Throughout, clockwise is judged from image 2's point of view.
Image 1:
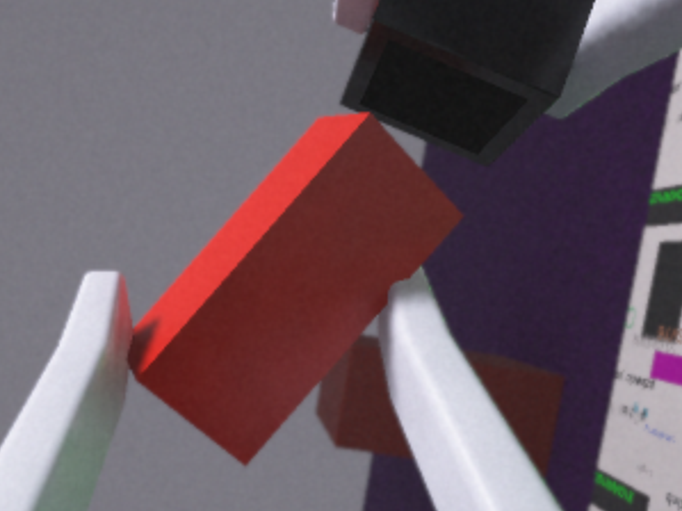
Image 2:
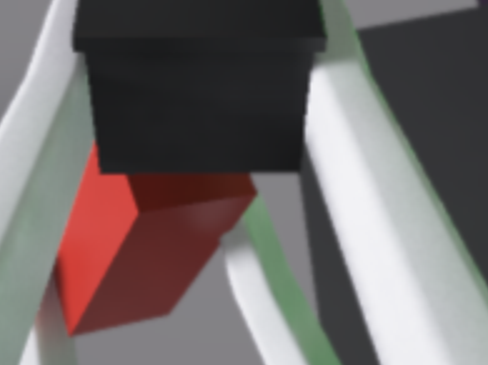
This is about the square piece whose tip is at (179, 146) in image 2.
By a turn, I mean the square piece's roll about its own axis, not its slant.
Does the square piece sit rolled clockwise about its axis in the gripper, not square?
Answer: no
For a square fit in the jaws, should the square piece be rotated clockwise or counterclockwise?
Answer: clockwise
